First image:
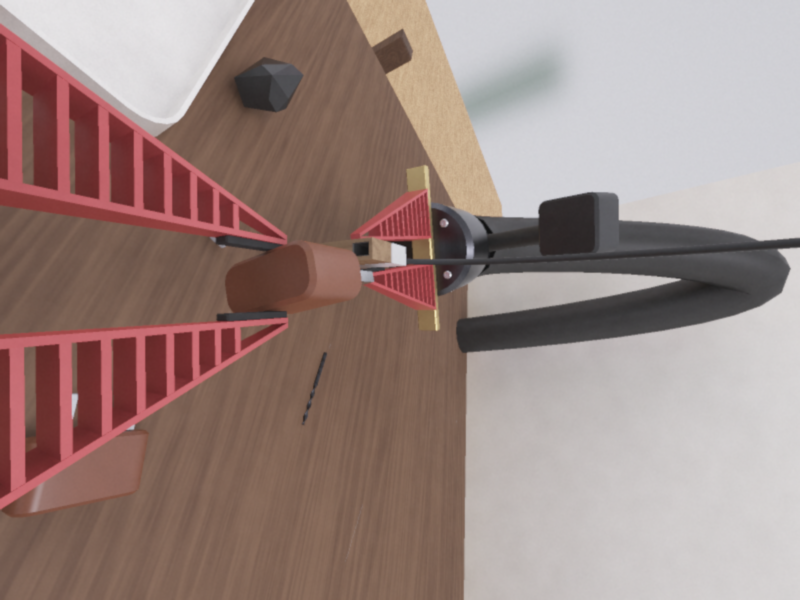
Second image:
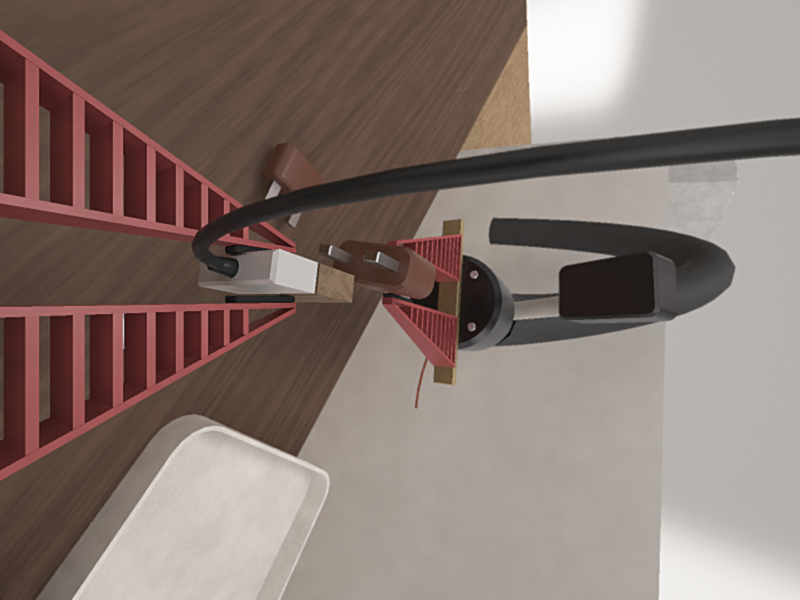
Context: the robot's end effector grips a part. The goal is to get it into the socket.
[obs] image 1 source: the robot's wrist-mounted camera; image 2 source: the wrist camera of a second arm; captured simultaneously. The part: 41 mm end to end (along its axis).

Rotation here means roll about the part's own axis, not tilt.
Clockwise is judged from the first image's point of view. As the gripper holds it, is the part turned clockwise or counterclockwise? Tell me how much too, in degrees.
Counterclockwise, 10.3°

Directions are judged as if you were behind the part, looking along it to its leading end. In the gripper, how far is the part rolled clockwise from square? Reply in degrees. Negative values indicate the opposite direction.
-10.3

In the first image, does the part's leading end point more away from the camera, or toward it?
Away
